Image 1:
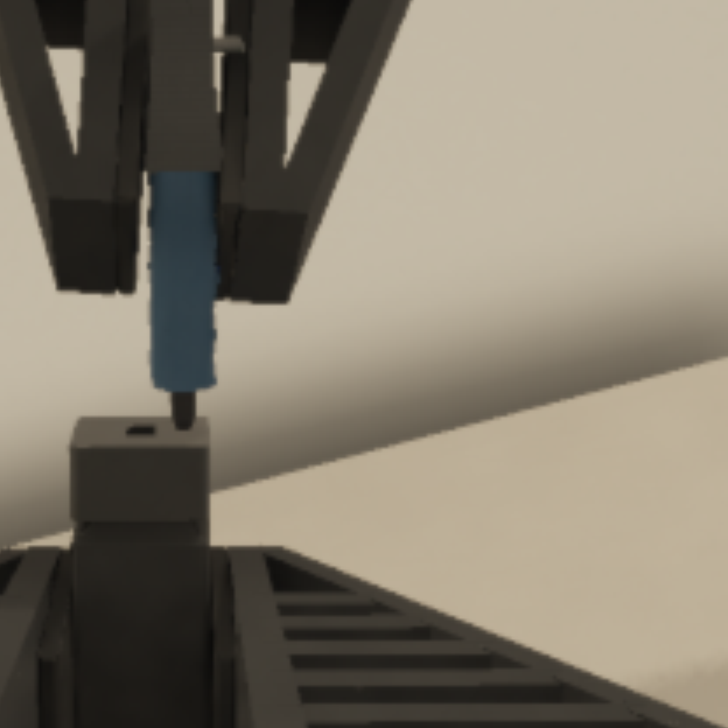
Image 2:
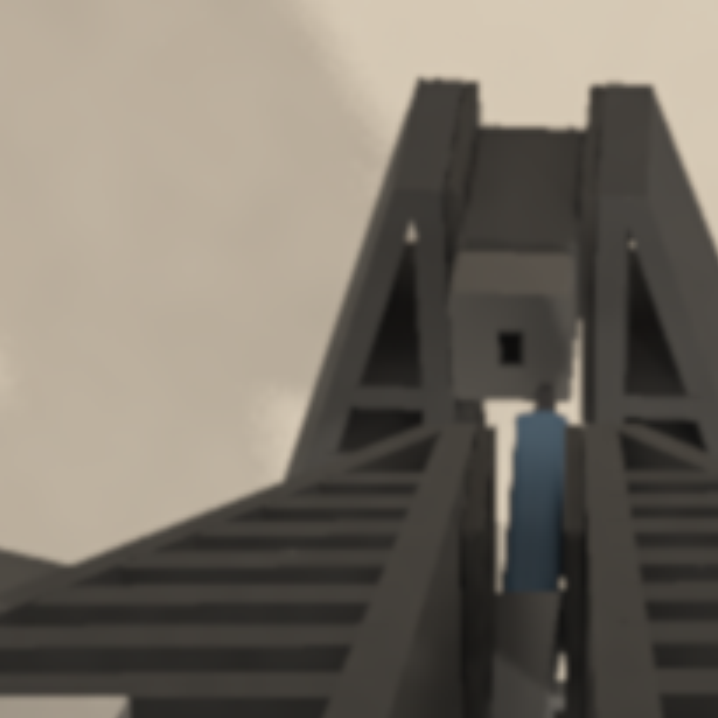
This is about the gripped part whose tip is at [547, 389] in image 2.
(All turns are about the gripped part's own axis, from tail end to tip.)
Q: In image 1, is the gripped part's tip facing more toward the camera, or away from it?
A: Away

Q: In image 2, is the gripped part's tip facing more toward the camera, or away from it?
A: Away

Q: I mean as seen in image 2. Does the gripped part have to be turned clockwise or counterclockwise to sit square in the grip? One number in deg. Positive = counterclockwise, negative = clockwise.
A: -5
